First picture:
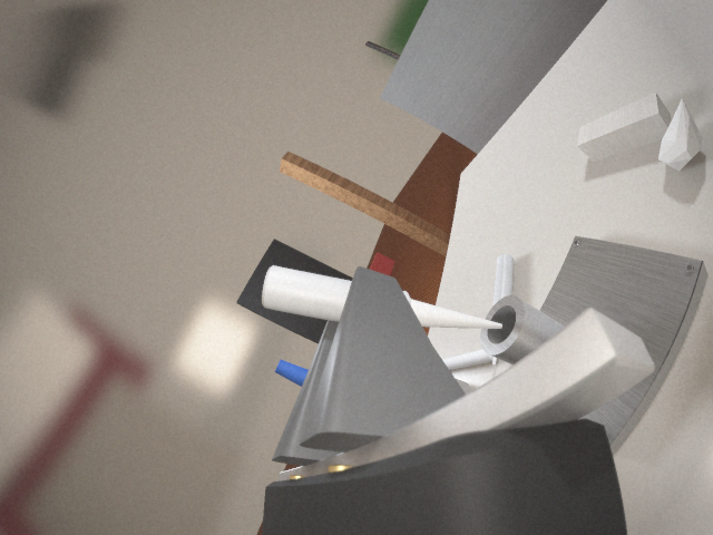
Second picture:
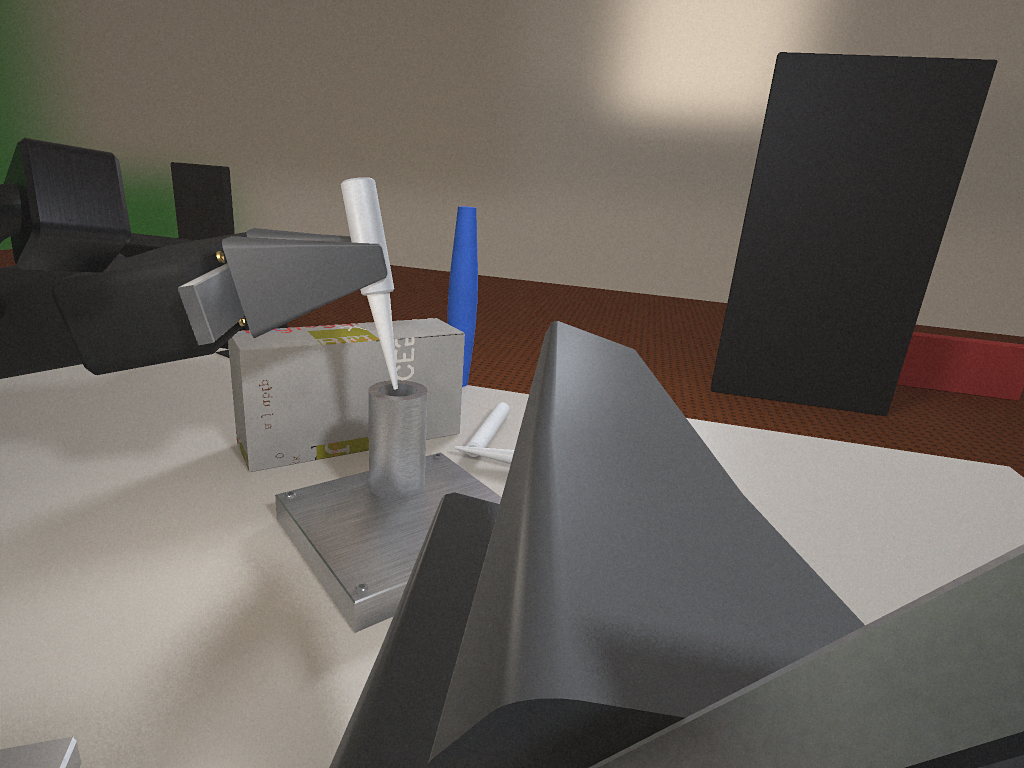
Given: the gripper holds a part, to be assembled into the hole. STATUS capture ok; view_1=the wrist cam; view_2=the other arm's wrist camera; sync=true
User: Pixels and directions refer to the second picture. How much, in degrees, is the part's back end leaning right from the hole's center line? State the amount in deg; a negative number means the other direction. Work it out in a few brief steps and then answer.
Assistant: Leading end at (395, 388)
50 mm back along its center line: (376, 285)
If it were straight, that would be at (396, 285)
The difference has a component of 20.6 px left
At about 2.22 px/mm, that's 20.6 / 2.22 = 9.3 mm
Its back end leans asin(9.3 / 50) = 11° that way, so its leading end points right
Final answer: -11
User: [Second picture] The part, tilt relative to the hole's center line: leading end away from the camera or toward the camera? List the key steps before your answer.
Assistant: If it were straight, the part would be seen about 70° from end-on
It's seen about 81° from end-on
Its back end leans 81 - 70 = 11° away from the camera, so its leading end points toward the camera
Final answer: Toward
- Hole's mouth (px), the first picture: (501, 324)
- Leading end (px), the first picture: (500, 326)
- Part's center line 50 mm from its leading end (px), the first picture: (394, 310)
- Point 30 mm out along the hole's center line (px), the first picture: (448, 296)
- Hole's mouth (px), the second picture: (398, 389)
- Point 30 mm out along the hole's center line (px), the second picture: (398, 329)
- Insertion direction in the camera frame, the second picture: [-0.08, 0.94, 0.33]
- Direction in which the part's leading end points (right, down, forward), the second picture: [0.14, 0.97, 0.19]
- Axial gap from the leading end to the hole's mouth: 0.4 mm
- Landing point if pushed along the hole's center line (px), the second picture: (395, 389)
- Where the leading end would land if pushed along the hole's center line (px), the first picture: (501, 326)
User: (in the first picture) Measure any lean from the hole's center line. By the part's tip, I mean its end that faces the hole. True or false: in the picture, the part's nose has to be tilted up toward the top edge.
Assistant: False
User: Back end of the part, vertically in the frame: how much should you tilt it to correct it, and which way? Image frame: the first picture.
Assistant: 15°, up
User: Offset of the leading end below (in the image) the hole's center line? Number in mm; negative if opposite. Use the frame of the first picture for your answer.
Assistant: 0.7
